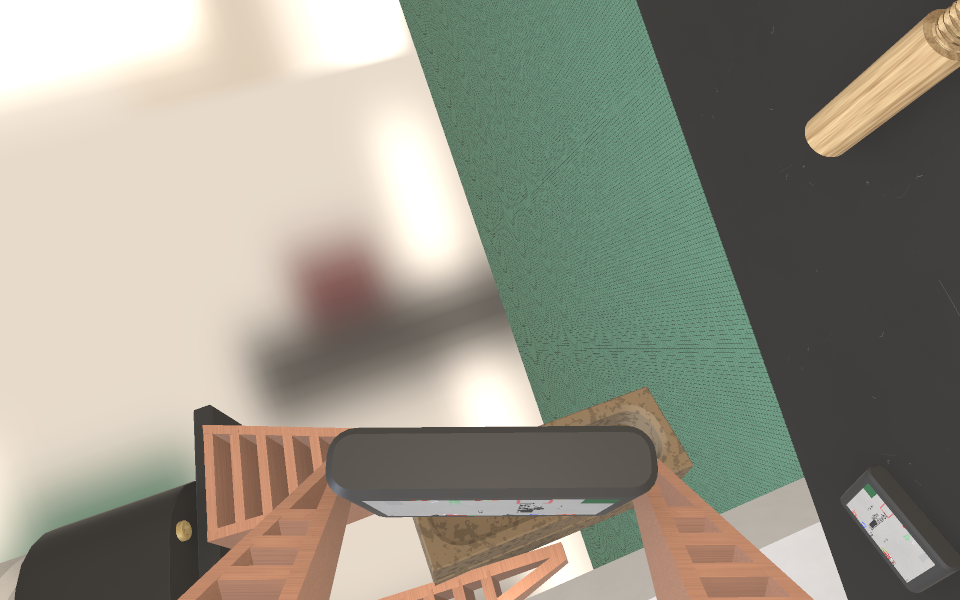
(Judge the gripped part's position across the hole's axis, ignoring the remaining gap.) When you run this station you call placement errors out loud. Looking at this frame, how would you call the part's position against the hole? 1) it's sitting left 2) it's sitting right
1

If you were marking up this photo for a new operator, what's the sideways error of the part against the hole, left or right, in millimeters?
Left, 12.2 mm

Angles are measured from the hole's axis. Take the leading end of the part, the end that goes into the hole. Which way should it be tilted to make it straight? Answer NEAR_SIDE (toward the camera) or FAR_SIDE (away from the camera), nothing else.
NEAR_SIDE

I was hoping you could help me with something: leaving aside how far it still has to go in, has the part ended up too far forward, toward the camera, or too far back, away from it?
forward

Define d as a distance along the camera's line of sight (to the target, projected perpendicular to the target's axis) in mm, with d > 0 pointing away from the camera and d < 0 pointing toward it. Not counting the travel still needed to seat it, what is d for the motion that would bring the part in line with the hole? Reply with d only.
10.5

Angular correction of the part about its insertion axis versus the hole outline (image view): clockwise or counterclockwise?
counterclockwise

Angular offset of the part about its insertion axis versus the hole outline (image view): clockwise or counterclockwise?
clockwise
